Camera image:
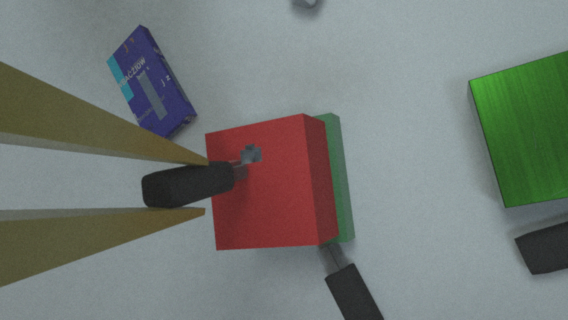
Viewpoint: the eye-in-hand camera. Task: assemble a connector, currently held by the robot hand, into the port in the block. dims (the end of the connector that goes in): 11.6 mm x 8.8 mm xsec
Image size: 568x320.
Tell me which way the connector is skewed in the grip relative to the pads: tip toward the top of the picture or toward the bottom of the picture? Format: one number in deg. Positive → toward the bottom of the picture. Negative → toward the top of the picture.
-13
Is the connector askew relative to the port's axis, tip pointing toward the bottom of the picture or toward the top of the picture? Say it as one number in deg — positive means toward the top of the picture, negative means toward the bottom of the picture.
10
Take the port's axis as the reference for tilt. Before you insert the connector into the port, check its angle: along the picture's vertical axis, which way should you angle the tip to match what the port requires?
Down
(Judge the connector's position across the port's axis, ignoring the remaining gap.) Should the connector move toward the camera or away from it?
toward
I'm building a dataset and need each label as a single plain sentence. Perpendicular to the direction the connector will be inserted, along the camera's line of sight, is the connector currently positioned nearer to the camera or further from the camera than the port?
It is positioned further from the camera.
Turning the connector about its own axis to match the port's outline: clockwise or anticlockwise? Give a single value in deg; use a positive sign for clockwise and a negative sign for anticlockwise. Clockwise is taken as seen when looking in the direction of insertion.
-9
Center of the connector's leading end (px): (238, 170)
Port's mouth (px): (250, 155)
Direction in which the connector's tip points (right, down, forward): [0.49, -0.13, 0.86]
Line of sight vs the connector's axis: 38 degrees
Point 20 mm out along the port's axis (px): (229, 153)
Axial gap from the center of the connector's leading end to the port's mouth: 1.1 mm
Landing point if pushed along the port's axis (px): (239, 170)
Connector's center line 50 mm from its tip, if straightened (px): (170, 169)
